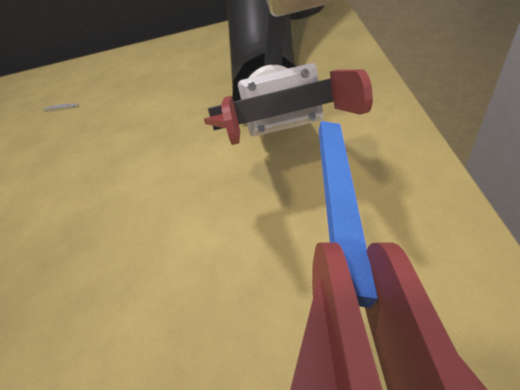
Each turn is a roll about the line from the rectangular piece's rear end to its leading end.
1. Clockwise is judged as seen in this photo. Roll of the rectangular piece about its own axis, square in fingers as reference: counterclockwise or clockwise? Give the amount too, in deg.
Clockwise, 7°
